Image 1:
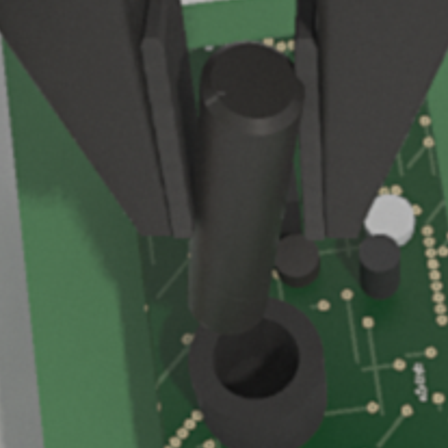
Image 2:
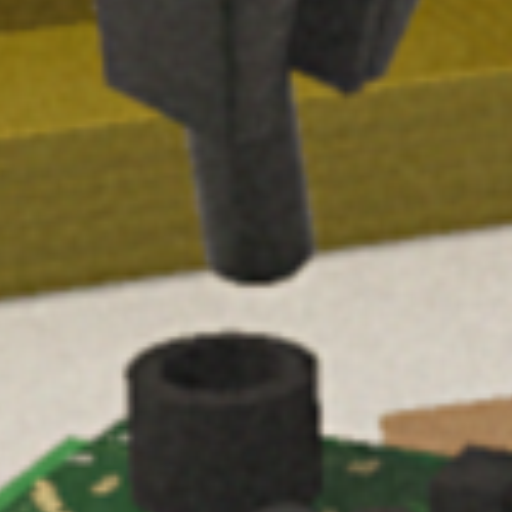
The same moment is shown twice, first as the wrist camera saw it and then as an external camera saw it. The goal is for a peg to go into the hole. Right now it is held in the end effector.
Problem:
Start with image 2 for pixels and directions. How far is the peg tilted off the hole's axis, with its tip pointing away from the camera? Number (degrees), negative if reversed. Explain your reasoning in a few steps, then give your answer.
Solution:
Tip at [262, 265]
10 mm back along its center line: [247, 162]
If it were straight, that would be at [259, 154]
The difference has a component of 5.2 px nearer to the camera
At about 3.77 px/mm, that's 5.2 / 3.77 = 1.4 mm
Its top leans asin(1.4 / 10) = 8° that way, so its tip points further from the camera
=> 8
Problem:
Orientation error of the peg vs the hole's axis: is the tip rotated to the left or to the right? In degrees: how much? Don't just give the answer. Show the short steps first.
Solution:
Tip at [262, 265]
10 mm back along its center line: [247, 162]
If it were straight, that would be at [259, 154]
The difference has a component of 12.0 px to the left
At about 11.86 px/mm, that's 12.0 / 11.86 = 1.0 mm
Its top leans asin(1.0 / 10) = 6° that way, so its tip points to the right
=> 6° right
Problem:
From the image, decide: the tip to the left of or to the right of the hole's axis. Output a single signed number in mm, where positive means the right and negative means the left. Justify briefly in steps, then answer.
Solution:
Tip at [262, 265], hole at [222, 367]
Gap along the axis ≈ 9.0 mm
Pushed straight in, it lands at [266, 363]
Its miss has a component of 44.2 px to the right
Scale that way ≈ 11.6 px/mm
Offset = 44.2 / 11.6 = 3.8 mm
=> 3.8
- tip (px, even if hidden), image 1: [226, 301]
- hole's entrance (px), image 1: [256, 358]
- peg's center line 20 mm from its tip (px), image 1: [238, 205]
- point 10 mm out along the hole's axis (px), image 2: [217, 258]
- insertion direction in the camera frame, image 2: [0.02, 0.95, 0.32]
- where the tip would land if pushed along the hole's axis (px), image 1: [234, 337]
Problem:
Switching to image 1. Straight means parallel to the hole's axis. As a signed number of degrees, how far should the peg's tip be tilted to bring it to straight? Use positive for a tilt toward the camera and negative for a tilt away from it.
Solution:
+2°
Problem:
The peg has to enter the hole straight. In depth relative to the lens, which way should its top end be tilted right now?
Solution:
Away from the lens
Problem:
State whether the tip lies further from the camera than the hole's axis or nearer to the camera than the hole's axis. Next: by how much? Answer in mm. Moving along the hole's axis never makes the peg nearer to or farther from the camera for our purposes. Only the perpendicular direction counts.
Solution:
3.3 mm further
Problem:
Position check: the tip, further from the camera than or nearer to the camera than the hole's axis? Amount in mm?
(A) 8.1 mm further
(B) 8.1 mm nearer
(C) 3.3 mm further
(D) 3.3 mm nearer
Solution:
C
